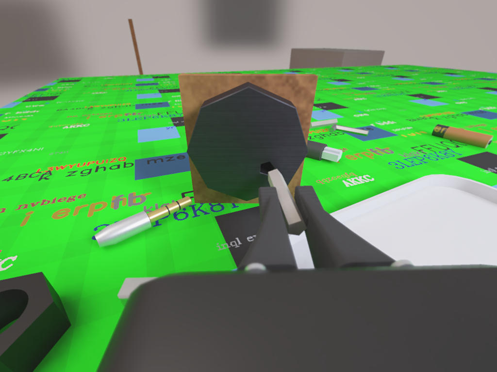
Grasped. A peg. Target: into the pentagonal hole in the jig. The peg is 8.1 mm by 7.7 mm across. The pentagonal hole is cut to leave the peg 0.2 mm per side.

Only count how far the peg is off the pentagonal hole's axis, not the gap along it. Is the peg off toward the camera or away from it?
away
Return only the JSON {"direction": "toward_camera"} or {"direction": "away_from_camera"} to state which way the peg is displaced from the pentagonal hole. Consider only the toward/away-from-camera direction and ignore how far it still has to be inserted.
{"direction": "away_from_camera"}
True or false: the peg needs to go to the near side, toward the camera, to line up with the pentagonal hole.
True
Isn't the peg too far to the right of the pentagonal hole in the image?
Yes
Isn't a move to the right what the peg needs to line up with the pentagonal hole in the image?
No
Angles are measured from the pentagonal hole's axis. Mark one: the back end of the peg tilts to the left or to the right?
right
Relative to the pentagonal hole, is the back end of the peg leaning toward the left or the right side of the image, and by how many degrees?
Toward the right side, 5 degrees
